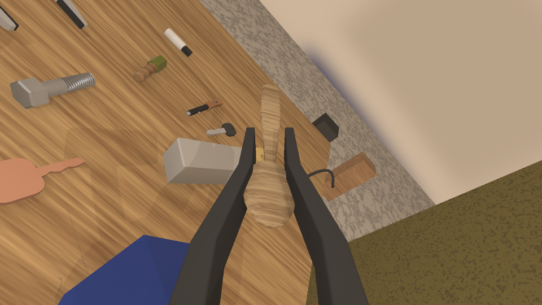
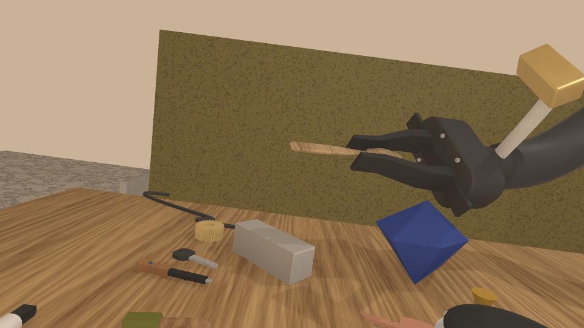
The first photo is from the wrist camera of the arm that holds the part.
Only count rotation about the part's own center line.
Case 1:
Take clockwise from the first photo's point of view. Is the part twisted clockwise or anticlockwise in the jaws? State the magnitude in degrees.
clockwise, 18°

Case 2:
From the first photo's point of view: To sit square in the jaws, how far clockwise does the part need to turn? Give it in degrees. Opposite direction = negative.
-18
